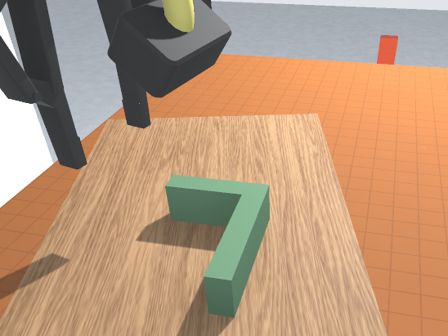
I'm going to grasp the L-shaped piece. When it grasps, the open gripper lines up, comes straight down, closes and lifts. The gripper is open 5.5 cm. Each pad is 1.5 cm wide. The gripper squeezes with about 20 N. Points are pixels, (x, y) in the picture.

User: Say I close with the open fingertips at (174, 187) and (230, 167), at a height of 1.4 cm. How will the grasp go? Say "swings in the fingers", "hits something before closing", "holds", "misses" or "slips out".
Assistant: misses
